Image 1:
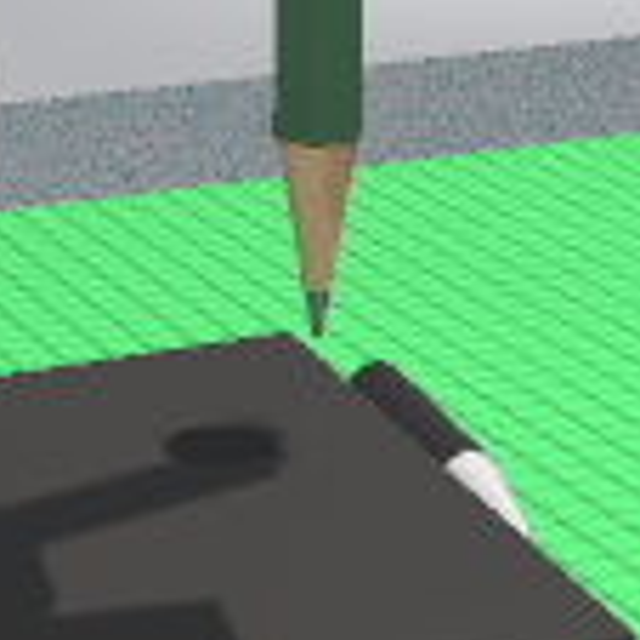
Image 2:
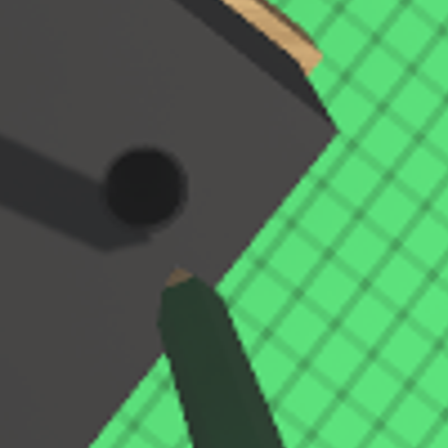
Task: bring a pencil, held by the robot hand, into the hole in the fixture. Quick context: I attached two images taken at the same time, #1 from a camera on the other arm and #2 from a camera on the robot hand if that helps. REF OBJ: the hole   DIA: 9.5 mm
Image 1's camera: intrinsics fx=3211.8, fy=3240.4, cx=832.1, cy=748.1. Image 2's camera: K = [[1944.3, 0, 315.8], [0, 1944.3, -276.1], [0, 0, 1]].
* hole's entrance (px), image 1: (220, 438)
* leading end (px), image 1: (316, 337)
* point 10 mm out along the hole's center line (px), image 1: (216, 324)
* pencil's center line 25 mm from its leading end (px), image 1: (318, 30)
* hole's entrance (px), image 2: (143, 189)
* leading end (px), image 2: (175, 268)
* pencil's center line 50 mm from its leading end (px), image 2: (227, 416)
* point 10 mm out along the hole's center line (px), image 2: (145, 209)
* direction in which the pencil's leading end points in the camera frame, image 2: [-0.17, 0.01, 0.99]
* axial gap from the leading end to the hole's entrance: 9.0 mm
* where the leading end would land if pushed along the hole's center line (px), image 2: (172, 248)
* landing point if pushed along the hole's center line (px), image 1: (318, 439)
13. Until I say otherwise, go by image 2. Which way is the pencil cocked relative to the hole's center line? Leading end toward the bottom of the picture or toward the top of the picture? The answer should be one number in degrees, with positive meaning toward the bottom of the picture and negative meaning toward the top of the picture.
+0.1
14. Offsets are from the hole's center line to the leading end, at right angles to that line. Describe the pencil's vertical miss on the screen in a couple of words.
Too far down
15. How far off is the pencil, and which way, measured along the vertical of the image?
7.2 mm toward the bottom
